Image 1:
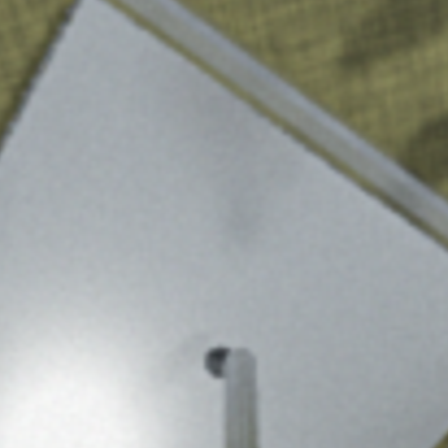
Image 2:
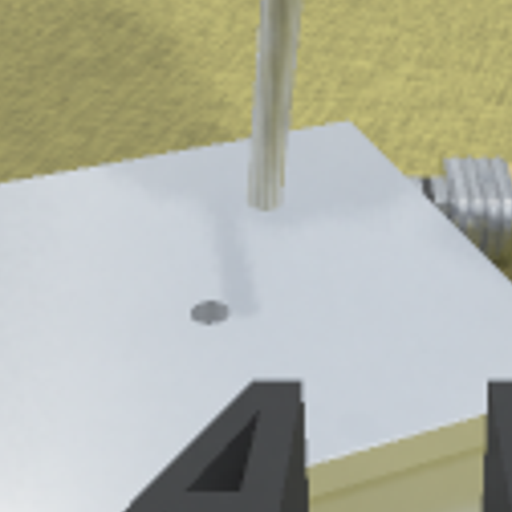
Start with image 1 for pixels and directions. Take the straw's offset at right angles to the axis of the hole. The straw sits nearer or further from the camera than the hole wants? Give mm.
Nearer, 15.6 mm.
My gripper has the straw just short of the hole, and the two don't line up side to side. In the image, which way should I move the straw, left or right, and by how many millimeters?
Left, 3.7 mm
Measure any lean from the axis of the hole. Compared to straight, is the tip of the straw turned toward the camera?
No
